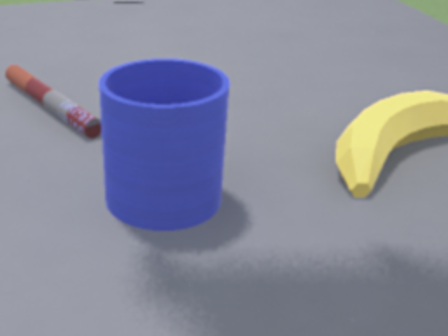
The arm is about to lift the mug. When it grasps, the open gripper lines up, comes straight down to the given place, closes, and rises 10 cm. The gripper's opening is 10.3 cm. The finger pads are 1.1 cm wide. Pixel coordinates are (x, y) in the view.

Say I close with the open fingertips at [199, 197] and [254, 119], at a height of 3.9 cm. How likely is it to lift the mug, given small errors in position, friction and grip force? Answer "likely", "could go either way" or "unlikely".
unlikely
